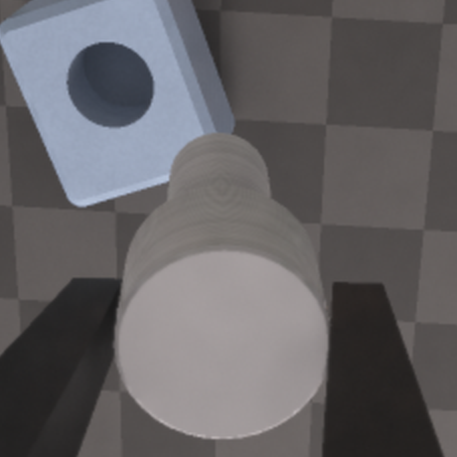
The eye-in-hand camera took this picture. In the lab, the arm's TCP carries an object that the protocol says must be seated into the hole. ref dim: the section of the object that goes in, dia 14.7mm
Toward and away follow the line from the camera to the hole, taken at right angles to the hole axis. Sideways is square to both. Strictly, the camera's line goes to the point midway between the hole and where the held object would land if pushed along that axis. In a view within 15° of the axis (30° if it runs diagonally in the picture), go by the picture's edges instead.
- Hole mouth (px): (110, 85)
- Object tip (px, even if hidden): (218, 176)
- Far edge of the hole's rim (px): (91, 121)
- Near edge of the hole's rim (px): (129, 48)
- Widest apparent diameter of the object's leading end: 71 px
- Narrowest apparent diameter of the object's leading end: 67 px
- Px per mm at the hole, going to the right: 5.9
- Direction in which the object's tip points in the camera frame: [-0.10, -0.41, 0.91]
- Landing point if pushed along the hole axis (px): (239, 113)
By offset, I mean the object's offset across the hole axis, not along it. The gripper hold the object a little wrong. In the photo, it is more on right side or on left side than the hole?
Right side
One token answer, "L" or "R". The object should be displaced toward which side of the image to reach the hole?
L
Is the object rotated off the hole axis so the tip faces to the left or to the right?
Left
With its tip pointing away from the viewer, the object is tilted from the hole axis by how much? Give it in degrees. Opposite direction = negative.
+3.8
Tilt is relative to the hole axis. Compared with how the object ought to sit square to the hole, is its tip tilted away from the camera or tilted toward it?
Away from the camera
